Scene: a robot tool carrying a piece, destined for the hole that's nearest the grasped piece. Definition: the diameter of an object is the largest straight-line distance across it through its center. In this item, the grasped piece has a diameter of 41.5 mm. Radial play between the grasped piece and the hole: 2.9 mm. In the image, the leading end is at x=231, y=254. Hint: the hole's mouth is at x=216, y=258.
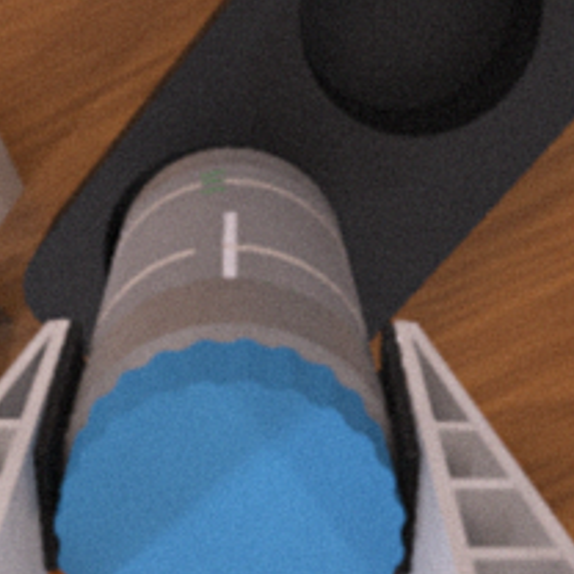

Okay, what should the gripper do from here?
Move the piece 3 mm to the left and 9 mm away from the viewer. Then push it straight in.
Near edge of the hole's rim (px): x=223, y=146
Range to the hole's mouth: 26.3 cm
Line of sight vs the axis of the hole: 17°
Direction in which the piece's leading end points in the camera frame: [-0.01, -0.40, 0.92]
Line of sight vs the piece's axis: 18°
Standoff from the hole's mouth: 25 mm
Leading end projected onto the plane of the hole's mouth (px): x=233, y=218
